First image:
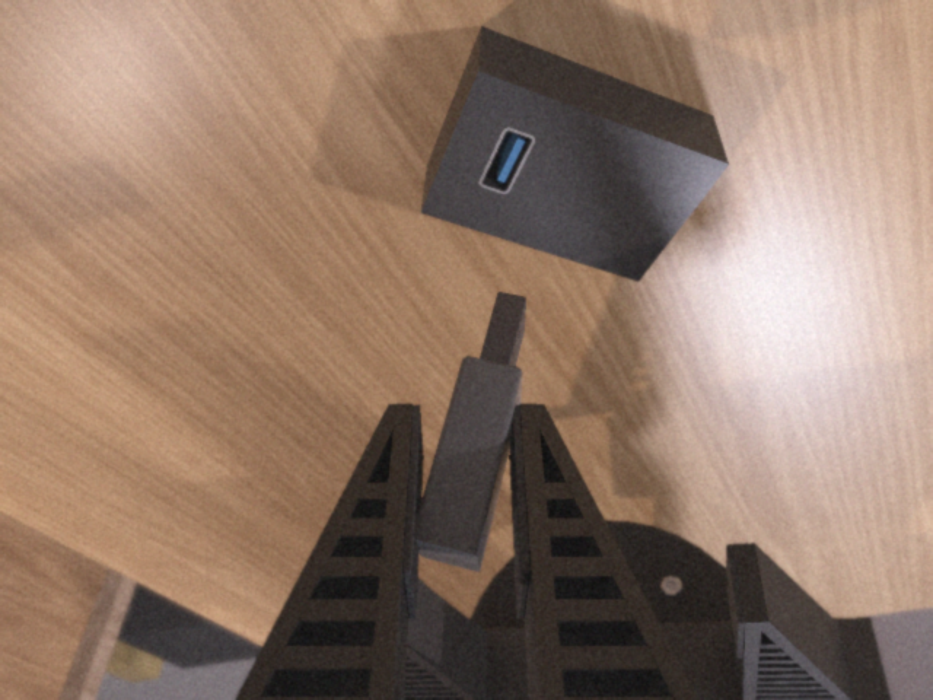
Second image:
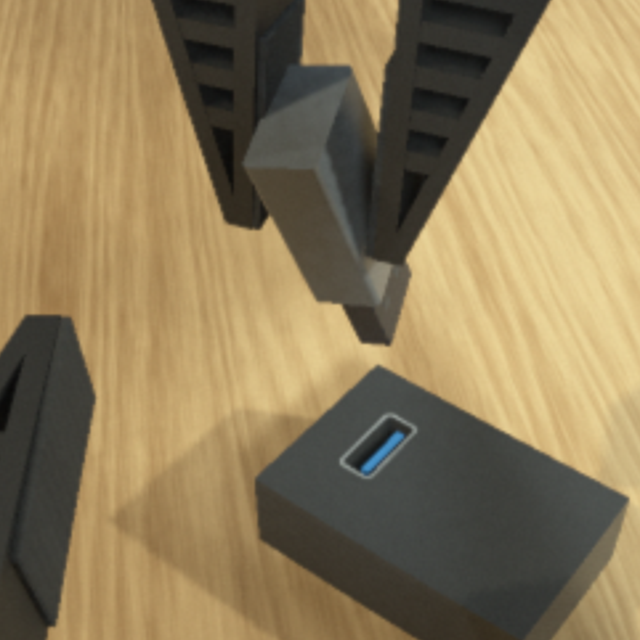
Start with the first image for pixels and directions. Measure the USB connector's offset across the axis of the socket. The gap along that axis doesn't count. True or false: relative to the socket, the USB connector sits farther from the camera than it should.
True

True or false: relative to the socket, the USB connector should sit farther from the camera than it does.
False

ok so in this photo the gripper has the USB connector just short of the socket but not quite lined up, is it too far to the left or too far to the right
too far to the right

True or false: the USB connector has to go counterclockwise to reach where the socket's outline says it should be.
False.

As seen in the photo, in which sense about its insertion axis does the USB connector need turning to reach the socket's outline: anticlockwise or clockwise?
clockwise

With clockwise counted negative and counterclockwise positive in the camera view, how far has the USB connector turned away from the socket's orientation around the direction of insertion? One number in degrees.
+20°

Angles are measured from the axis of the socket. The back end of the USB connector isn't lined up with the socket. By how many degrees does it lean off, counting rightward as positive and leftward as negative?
-13°

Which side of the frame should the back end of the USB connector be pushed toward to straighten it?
Right

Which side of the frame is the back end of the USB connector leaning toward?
Left

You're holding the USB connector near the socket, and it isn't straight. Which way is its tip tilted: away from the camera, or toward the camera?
toward
